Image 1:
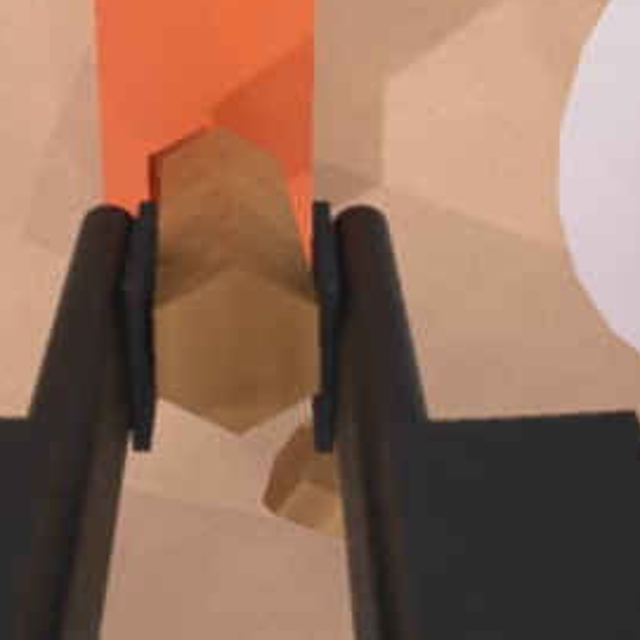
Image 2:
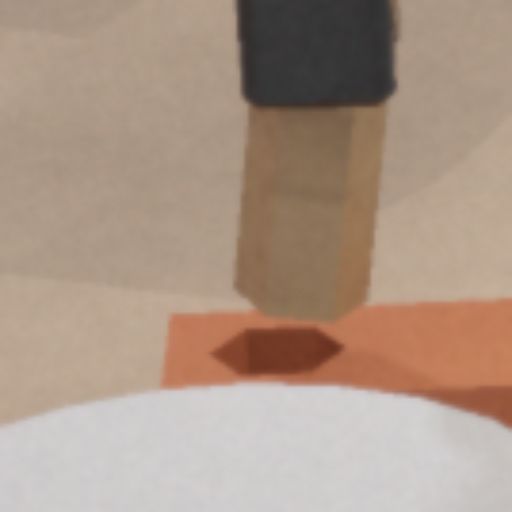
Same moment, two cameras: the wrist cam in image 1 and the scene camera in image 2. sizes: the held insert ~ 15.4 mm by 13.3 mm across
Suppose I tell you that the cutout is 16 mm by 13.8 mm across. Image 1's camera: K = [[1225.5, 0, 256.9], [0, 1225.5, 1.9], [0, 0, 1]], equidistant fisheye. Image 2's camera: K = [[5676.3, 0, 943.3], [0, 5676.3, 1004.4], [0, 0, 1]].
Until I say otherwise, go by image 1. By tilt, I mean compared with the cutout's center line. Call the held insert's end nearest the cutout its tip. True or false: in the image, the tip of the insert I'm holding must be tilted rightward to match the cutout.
True

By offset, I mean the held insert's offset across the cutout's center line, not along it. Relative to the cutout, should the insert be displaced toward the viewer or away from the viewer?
Away from the viewer

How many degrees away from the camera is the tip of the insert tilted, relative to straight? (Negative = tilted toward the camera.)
10°

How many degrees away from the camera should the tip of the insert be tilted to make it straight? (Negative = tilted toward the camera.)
-10°

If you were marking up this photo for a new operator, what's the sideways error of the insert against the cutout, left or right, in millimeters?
Right, 2.0 mm

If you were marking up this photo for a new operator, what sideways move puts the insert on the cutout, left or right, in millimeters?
Left, 2.0 mm
